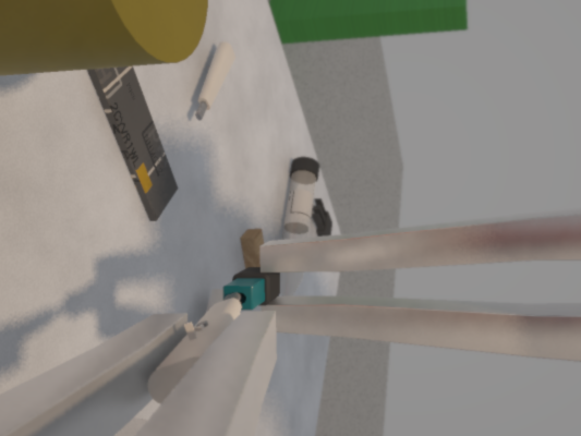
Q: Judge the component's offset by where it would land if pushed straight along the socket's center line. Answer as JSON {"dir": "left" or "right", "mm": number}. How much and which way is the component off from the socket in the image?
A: {"dir": "left", "mm": 1}

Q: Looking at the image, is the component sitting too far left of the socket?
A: Yes

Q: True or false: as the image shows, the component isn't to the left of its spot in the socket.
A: False

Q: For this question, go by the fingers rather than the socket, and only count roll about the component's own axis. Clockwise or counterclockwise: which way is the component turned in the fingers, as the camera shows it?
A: counterclockwise

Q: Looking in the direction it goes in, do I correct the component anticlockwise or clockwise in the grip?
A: clockwise

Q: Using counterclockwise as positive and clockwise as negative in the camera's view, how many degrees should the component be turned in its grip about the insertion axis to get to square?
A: -17°

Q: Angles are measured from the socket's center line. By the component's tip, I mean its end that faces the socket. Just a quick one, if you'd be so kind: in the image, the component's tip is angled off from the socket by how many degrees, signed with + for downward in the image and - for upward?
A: -4°

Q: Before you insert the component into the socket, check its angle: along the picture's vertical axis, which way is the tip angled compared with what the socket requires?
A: Up

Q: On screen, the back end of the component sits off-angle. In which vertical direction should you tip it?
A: Up

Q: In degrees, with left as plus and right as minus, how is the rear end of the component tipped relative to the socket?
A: -11°

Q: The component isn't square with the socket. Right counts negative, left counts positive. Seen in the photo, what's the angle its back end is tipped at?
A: -11°

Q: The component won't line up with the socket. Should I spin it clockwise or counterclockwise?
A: Spin it 17° clockwise.

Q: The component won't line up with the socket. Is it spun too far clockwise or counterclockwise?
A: It's spun 17° too far counterclockwise.
